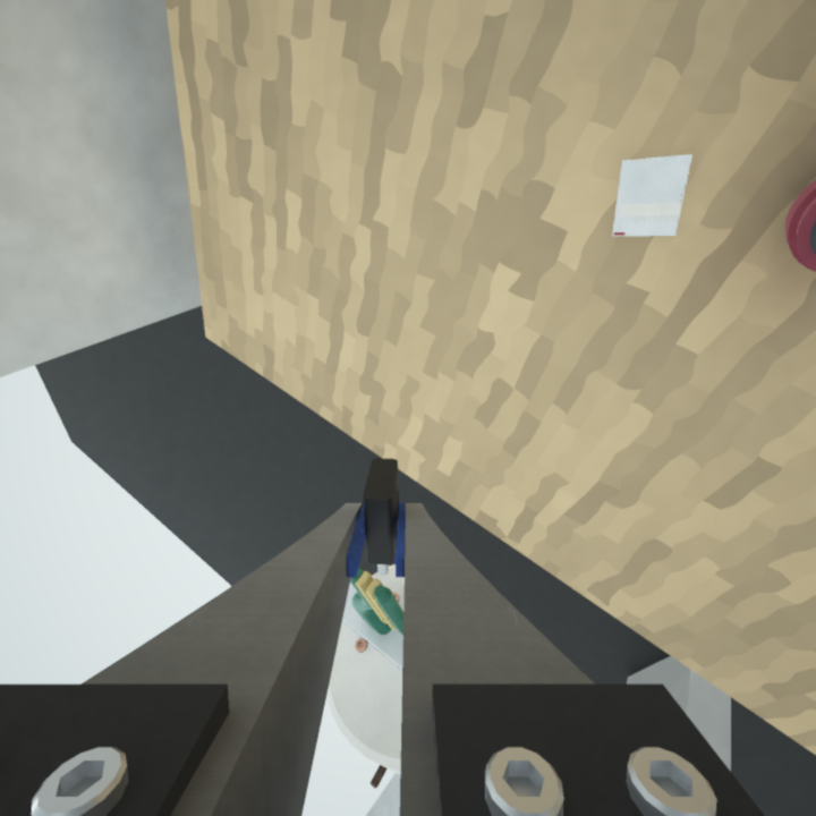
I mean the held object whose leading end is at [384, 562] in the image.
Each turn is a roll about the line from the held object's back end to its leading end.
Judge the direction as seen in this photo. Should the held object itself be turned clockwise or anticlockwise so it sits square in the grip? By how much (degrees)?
anticlockwise, 4 degrees

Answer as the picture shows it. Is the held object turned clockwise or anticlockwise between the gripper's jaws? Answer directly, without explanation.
clockwise
